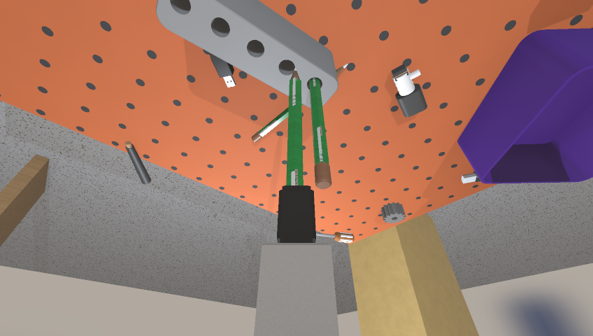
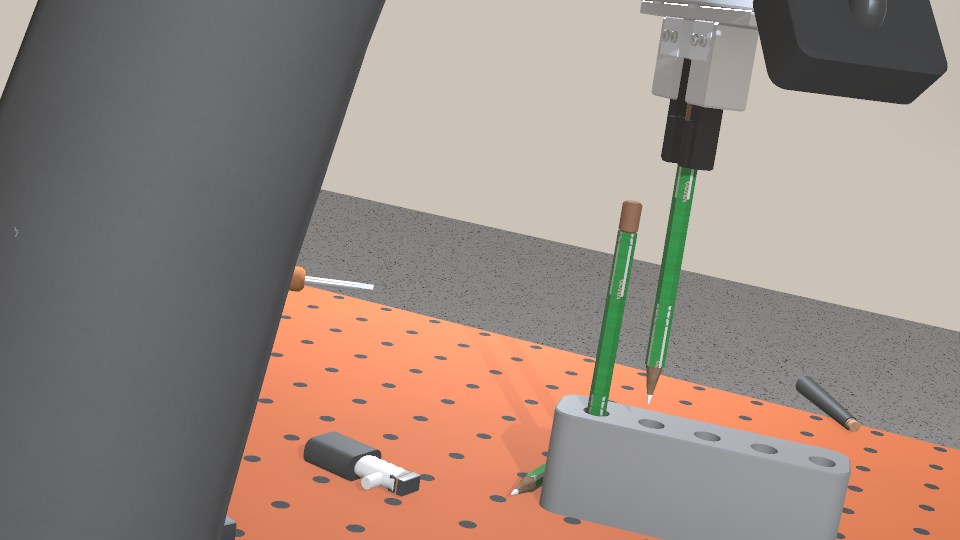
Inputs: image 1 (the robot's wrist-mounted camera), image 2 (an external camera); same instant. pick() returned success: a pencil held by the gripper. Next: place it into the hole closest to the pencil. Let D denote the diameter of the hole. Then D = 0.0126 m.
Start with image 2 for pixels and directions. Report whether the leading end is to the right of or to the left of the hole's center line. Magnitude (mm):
left, 3 mm
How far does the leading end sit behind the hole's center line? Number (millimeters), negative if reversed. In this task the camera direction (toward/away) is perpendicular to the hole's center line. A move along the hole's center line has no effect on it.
-8
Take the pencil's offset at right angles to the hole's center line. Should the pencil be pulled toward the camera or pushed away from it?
pushed
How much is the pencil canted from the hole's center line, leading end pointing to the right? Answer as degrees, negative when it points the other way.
+1
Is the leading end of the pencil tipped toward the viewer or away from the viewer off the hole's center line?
toward
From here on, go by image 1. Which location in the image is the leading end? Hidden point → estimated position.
[295, 68]
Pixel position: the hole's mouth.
[286, 67]
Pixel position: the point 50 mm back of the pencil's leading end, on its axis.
[295, 113]
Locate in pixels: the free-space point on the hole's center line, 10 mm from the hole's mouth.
[286, 74]
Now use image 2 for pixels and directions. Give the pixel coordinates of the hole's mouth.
[651, 423]
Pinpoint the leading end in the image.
[648, 403]
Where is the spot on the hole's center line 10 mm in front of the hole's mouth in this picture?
[655, 403]
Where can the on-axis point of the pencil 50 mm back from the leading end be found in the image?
[665, 298]
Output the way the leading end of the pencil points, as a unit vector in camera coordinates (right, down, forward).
[-0.14, 0.97, 0.19]
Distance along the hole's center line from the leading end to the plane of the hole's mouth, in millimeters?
12 mm
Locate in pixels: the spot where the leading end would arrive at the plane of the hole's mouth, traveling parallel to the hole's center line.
[643, 427]
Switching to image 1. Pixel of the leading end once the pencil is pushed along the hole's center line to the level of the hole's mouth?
[295, 60]
